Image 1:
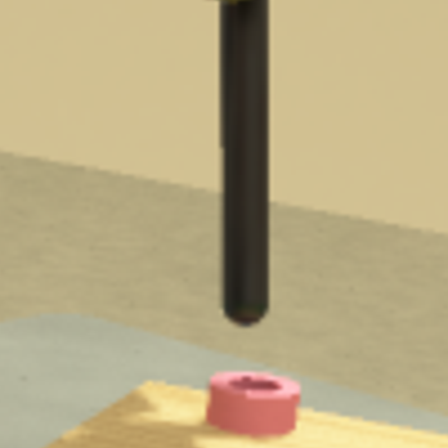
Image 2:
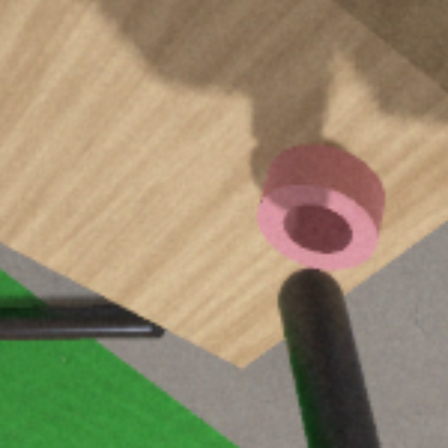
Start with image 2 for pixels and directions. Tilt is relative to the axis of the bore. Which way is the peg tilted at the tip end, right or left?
Left
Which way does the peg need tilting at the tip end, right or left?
Right
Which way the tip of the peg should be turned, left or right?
It should be turned to the right.
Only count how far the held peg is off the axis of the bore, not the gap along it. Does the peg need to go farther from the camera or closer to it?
Farther from the camera, by 2.8 mm.
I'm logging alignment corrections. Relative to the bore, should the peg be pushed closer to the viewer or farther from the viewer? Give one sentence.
It should be pushed farther from the viewer.
